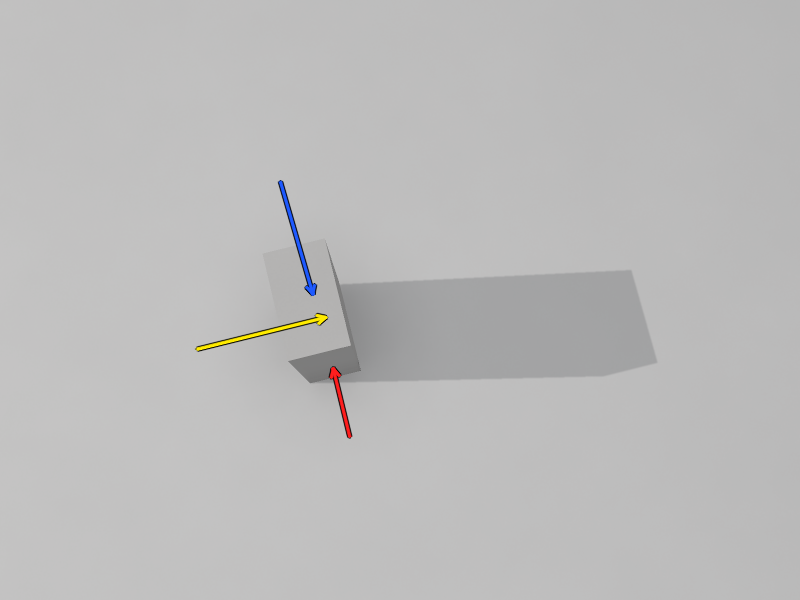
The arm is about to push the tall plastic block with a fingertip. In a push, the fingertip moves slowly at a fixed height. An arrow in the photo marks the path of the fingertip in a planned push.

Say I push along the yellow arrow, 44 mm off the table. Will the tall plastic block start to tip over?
Yes
